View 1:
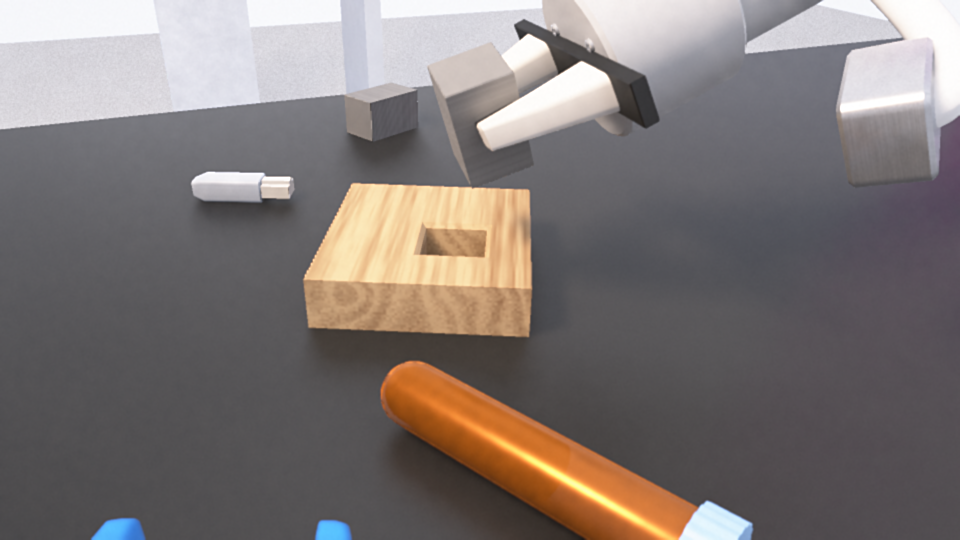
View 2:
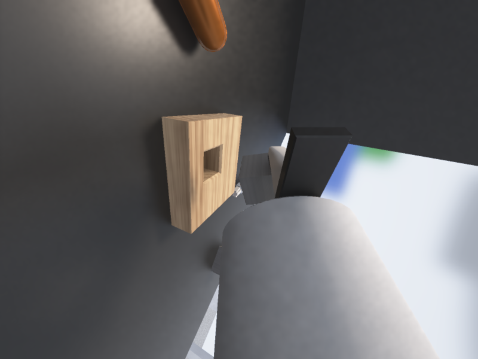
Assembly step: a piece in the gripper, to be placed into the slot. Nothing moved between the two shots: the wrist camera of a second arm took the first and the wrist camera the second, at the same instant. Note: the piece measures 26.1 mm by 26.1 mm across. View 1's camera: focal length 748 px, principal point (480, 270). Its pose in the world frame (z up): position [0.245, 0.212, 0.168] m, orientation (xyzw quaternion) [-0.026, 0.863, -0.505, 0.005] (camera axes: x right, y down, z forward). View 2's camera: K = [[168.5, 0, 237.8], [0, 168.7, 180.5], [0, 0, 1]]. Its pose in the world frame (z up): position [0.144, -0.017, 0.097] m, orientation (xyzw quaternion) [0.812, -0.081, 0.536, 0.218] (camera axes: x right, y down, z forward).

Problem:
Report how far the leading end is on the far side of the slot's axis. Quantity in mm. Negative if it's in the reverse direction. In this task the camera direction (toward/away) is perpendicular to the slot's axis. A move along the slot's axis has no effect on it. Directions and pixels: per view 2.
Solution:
-14.5
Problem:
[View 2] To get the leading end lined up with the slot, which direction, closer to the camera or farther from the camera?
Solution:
Farther
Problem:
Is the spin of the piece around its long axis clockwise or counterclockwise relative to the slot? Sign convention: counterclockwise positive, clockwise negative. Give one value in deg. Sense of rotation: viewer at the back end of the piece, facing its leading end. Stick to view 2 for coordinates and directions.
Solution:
19
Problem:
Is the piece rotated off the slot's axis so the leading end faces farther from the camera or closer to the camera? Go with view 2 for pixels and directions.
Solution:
Closer
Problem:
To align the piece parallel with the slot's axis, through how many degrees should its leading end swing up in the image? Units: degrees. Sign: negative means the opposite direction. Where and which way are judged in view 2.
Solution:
20
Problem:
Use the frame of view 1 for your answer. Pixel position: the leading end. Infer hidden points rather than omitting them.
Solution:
(493, 160)
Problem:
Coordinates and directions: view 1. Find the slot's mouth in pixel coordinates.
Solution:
(454, 239)
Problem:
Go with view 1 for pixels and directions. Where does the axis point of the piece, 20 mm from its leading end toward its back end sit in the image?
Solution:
(482, 119)
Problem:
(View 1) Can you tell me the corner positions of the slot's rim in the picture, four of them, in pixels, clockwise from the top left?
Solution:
(426, 223), (487, 226), (484, 255), (418, 252)
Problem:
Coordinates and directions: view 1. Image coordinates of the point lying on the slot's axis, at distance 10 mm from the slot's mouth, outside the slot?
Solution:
(454, 217)
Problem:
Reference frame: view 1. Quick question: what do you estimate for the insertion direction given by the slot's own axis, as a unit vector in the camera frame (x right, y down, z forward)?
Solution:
[-0.02, 0.87, 0.49]
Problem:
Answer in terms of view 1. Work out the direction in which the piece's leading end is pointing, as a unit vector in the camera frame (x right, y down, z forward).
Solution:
[0.22, 0.69, 0.69]
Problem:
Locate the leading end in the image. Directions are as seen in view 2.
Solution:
(244, 180)
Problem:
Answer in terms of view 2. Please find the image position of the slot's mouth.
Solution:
(213, 163)
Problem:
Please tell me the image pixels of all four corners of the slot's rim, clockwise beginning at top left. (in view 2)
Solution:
(205, 152), (221, 146), (220, 172), (204, 182)
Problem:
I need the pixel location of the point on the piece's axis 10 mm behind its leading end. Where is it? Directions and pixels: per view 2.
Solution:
(257, 178)
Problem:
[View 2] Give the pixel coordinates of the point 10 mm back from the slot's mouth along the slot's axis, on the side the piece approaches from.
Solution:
(223, 166)
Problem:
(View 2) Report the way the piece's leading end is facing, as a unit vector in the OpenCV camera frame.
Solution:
[-0.97, 0.08, 0.25]
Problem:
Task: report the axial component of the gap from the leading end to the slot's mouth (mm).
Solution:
36.6
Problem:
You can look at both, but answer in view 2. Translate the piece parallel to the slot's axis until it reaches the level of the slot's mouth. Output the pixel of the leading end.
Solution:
(203, 168)
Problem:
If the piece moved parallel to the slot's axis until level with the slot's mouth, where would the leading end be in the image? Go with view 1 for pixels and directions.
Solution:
(490, 241)
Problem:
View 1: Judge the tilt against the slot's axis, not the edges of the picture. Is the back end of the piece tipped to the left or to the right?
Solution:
left
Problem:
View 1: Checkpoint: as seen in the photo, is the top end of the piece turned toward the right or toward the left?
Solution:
left
